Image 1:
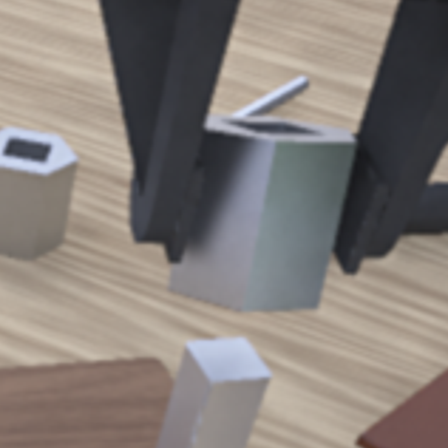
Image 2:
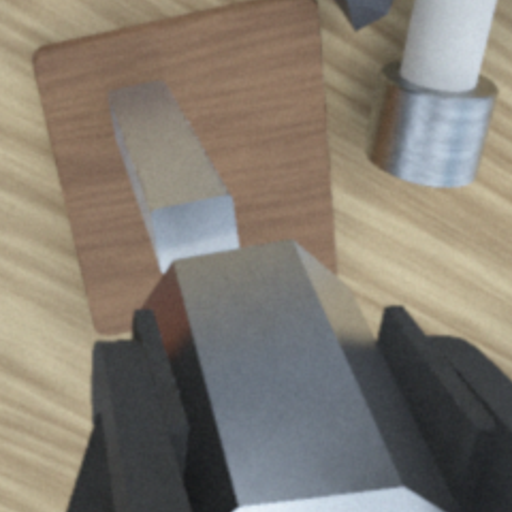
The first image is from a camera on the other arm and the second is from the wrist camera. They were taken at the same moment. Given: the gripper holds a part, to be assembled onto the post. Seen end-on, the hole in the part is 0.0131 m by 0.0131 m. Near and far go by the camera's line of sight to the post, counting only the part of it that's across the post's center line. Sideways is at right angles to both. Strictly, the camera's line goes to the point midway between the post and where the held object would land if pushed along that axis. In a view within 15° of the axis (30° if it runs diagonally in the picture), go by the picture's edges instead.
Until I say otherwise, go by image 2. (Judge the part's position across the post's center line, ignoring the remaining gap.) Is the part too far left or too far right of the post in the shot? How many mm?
Right, 1 mm
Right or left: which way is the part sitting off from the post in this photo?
right
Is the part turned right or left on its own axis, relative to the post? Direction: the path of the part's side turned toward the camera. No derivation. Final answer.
left
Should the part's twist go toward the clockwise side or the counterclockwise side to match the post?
clockwise
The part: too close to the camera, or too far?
Too far
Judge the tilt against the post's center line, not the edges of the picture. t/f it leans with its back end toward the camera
false
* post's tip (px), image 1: (228, 358)
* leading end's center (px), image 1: (241, 289)
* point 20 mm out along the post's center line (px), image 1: (258, 265)
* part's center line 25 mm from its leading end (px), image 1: (269, 145)
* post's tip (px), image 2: (196, 235)
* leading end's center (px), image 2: (236, 303)
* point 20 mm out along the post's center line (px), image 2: (238, 330)
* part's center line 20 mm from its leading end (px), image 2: (290, 463)
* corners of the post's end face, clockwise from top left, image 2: (150, 210), (231, 194), (240, 260), (162, 275)
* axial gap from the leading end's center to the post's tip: 15 mm
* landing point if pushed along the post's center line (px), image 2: (205, 236)
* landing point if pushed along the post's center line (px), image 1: (220, 357)
